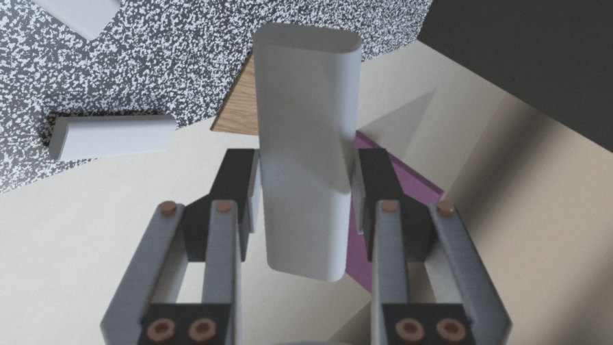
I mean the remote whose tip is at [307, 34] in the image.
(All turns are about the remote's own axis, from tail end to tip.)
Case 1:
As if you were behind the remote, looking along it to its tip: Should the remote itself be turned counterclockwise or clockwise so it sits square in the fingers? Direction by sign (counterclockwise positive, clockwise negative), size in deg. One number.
-16
